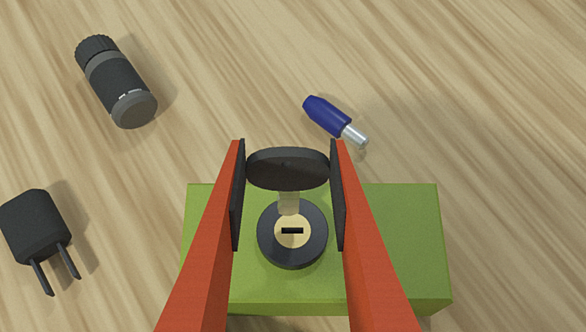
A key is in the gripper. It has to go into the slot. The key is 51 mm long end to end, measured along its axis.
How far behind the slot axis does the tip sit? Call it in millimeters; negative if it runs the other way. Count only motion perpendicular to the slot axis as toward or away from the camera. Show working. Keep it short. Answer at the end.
Tip at (287,213), slot at (292,230)
Gap along the axis ≈ 7.4 mm
Pushed straight in, it lands at (287,219)
Its miss has a component of 10.7 px away from the viewer
Scale that way ≈ 2.44 px/mm
Offset = 10.7 / 2.44 = 4.4 mm
Answer: 4.4
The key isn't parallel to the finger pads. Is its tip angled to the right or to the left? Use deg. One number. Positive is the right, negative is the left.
0
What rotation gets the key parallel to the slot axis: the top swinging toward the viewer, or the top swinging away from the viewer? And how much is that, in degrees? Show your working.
If it were straight, the key would be seen about 20° from end-on
It's seen about 20° from end-on
Its top leans 20 - 20 = 0°
Answer: 0°
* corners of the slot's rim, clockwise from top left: (281,227), (303,227), (303,233), (281,233)
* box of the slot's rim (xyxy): [281, 227, 303, 233]
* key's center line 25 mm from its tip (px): (287,187)
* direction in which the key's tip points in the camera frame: [0.00, 0.43, 0.90]
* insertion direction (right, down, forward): [0.00, 0.43, 0.90]
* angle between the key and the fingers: 59°
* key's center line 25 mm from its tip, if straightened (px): (287,187)
